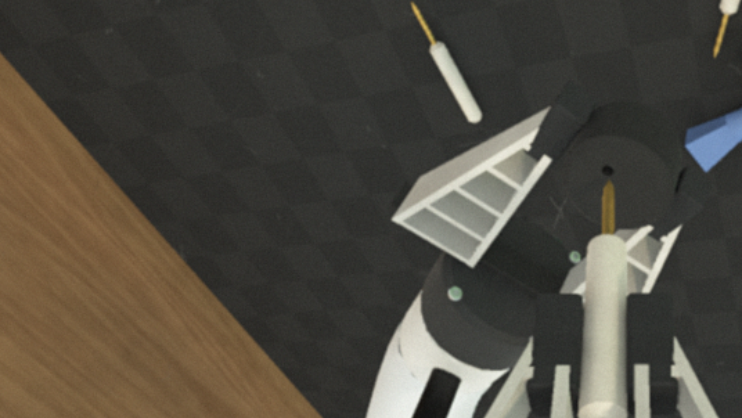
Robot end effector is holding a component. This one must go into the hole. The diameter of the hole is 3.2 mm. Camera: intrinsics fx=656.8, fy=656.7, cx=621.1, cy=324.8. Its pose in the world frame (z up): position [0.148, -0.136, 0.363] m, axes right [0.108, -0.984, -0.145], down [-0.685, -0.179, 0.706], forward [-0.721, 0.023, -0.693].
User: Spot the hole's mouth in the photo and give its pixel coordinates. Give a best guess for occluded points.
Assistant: [607, 170]
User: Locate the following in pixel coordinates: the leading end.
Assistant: [609, 180]
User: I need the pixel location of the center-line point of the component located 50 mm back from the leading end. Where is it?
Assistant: [605, 328]
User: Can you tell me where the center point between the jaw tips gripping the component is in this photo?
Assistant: [605, 308]
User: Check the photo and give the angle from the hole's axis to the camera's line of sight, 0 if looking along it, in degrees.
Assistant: 38°
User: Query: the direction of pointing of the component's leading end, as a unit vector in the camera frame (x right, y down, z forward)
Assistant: [0.00, -0.75, 0.66]
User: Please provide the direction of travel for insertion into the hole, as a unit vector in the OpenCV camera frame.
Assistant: [0.20, -0.74, 0.64]
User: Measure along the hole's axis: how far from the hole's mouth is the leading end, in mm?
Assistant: 2 mm
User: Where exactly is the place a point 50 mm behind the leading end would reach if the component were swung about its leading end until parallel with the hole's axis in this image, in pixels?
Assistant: [556, 324]
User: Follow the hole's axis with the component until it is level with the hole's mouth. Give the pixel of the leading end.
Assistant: [610, 175]
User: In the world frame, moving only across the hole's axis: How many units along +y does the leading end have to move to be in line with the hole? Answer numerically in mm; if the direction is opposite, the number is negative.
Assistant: +1
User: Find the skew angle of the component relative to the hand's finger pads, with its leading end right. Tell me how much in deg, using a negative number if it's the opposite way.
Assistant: 0
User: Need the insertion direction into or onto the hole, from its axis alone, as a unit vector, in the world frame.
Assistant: [0.06, -0.05, -1.00]
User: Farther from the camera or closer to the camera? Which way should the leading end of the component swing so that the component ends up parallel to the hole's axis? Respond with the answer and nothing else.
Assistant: closer
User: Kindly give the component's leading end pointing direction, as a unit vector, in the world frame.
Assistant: [0.04, 0.15, -0.99]
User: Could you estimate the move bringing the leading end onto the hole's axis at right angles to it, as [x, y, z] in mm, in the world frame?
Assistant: [1.3, 0.9, 0.0]
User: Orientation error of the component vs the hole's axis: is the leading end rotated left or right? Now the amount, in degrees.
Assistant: left, 11°
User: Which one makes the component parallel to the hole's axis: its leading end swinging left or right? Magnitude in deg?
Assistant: right, 11°
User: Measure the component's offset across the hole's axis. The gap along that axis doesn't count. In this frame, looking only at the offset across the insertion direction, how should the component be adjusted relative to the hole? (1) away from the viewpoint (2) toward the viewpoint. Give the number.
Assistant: 2
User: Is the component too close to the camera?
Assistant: No.
